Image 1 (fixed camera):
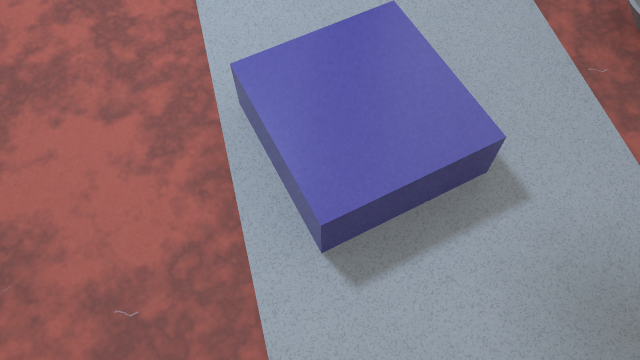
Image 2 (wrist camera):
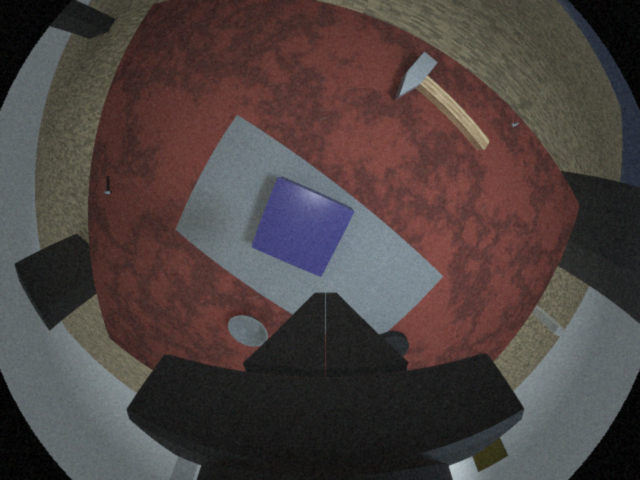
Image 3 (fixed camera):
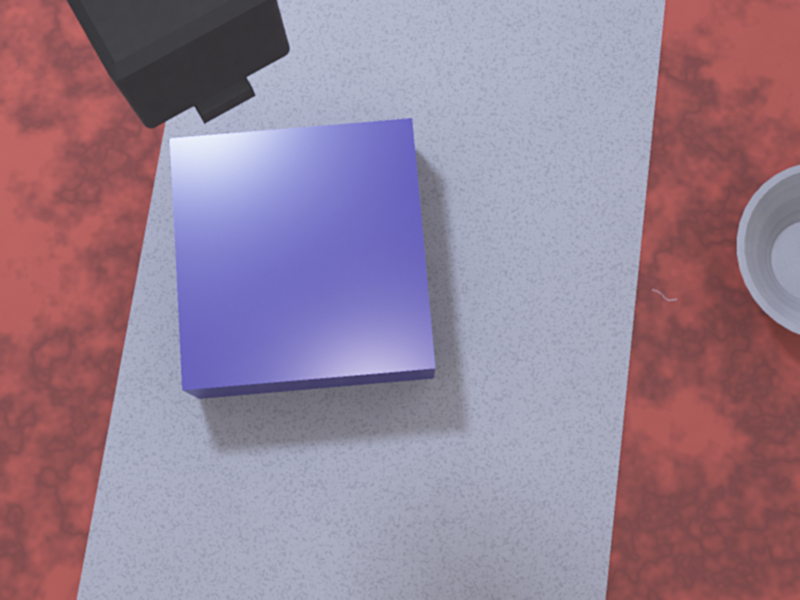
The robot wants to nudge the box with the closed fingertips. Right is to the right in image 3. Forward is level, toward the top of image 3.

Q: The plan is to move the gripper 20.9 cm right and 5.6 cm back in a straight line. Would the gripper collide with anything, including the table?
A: No
